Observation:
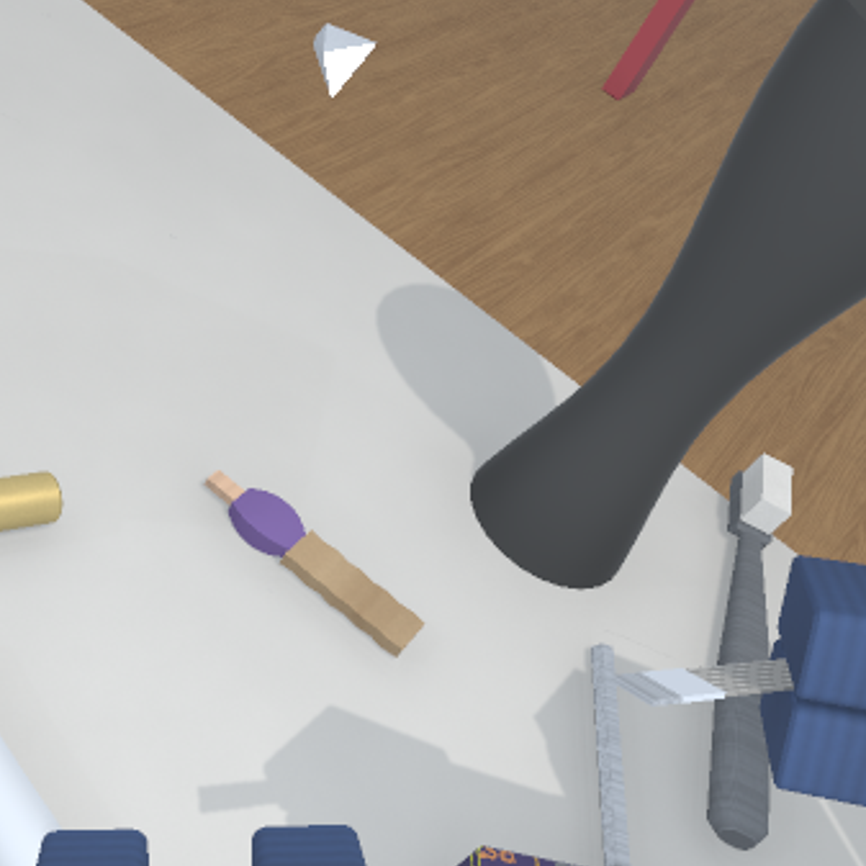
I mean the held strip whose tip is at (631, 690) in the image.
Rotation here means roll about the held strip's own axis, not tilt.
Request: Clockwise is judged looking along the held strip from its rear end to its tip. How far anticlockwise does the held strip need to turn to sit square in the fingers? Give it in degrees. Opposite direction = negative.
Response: 0
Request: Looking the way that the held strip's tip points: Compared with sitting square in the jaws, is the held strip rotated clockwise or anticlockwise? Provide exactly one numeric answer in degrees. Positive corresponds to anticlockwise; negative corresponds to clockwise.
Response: 0
